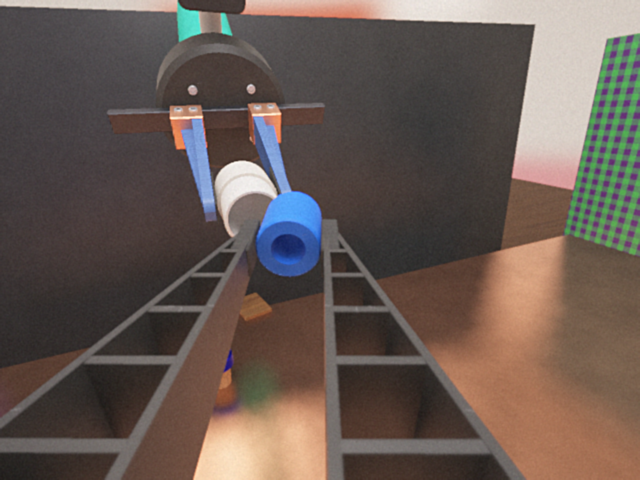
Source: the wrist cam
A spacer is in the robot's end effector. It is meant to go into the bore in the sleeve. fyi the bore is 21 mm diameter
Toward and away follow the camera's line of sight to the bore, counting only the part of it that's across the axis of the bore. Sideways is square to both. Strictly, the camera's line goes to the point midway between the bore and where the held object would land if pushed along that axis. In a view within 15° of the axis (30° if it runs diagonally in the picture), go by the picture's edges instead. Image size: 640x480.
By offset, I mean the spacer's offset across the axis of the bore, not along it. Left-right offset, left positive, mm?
-13.1 mm
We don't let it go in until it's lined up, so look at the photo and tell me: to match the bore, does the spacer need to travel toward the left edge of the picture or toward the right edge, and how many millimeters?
Toward the left edge, 13.1 mm
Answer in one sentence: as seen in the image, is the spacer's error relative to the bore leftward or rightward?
Its error is rightward.
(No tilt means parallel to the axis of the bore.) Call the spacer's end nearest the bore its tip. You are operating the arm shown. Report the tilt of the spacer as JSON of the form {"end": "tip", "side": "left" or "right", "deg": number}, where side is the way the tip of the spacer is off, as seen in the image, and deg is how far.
{"end": "tip", "side": "right", "deg": 17}
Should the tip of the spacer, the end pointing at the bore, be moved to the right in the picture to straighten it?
No
